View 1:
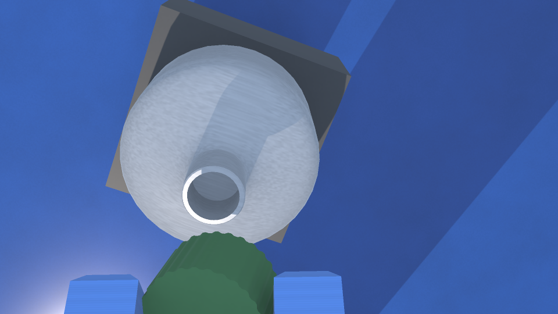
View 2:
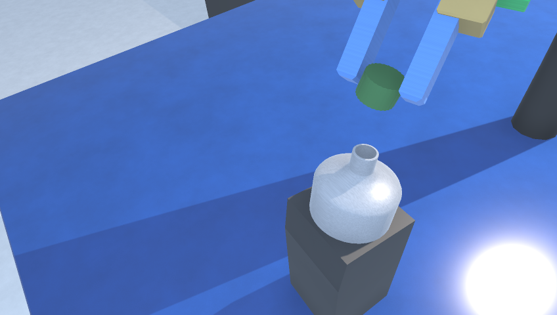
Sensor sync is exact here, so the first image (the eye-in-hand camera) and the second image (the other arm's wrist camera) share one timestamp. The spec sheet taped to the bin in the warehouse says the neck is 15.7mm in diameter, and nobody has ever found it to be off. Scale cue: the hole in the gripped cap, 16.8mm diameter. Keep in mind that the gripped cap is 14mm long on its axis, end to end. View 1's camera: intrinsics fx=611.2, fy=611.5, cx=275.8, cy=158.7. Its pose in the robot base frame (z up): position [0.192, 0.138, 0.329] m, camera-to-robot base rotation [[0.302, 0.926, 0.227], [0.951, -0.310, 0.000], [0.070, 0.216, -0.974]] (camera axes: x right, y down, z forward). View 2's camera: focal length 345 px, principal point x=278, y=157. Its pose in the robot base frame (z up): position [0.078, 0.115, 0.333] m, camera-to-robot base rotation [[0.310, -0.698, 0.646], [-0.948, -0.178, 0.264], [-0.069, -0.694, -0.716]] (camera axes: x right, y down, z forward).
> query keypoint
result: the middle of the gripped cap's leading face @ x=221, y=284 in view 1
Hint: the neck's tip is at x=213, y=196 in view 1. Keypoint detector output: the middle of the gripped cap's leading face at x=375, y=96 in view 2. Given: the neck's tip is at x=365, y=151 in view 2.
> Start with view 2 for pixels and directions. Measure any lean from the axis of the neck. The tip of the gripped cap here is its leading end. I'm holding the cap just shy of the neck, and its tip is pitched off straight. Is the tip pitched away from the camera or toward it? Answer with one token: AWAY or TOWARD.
AWAY

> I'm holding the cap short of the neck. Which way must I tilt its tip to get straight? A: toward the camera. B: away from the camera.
A

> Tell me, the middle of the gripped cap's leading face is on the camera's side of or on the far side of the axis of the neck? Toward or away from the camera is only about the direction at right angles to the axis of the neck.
far side

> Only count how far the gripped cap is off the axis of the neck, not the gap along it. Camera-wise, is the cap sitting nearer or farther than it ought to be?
farther

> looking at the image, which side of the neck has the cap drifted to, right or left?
left

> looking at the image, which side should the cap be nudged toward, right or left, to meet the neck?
right

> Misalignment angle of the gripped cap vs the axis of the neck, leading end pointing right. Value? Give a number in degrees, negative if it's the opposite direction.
-11.1

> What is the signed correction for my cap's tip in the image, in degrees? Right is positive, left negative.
11.1°
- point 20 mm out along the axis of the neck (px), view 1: x=206, y=232
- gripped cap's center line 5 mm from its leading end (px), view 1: x=214, y=297
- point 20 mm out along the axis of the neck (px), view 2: x=373, y=124
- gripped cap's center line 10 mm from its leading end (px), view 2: x=382, y=82
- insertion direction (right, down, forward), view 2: [-0.04, 0.75, 0.67]
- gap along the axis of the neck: 34.9 mm
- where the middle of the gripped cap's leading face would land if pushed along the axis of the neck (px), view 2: x=362, y=146
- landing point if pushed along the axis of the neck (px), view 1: x=230, y=209
